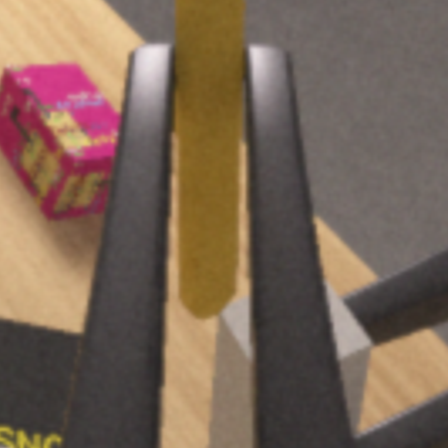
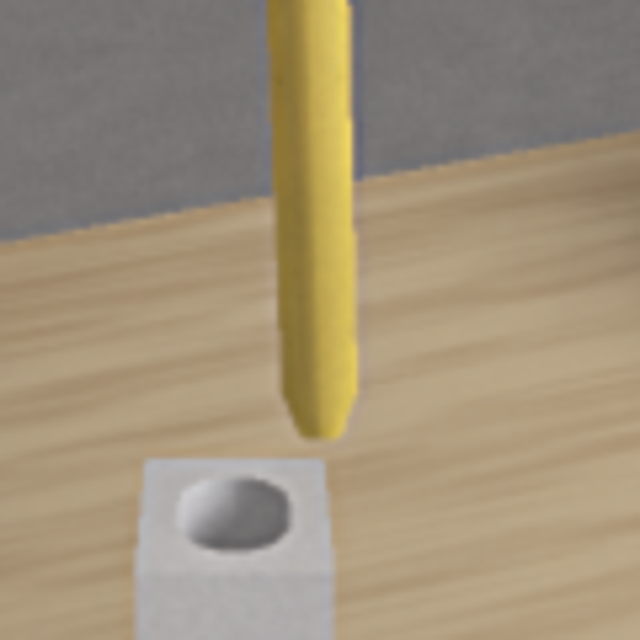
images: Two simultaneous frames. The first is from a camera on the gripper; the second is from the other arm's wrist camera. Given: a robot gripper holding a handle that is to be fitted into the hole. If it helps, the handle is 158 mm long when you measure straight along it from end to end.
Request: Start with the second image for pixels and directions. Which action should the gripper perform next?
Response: Tilt the handle's tail end 3 degrees right and 4 degrees toward the camera, pivoting on its leading end. Roll it 3 degrees counterclockwise, as seen from its tail end. Move the handle 7.1 mm left and 11.3 mm toward the camera. Then push it straight in.

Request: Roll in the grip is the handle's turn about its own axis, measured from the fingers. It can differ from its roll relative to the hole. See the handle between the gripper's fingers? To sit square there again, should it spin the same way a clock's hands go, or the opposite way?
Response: It should spin the same way as a clock's hands, by 26°.

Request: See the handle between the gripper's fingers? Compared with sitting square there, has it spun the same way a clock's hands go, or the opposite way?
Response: It has spun the opposite way to a clock's hands, by 26°.

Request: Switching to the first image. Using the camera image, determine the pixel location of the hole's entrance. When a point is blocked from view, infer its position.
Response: [294, 325]

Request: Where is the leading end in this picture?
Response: [207, 306]

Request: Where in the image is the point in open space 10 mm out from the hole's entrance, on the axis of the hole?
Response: [299, 278]

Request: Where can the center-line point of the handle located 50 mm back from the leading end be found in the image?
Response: [209, 59]

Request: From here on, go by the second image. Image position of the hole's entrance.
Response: [234, 512]

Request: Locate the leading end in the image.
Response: [320, 428]

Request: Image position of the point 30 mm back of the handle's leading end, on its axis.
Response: [309, 86]

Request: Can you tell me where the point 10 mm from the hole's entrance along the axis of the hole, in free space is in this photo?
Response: [234, 402]

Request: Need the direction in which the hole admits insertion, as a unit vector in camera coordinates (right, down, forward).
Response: [0.00, 0.92, 0.38]

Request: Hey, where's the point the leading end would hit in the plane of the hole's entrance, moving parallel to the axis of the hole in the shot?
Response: [319, 447]

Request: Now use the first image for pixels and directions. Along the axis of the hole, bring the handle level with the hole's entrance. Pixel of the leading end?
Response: [207, 314]

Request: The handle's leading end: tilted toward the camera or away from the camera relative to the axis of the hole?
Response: Away

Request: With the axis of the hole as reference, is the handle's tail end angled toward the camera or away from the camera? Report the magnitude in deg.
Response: Toward, 5 degrees
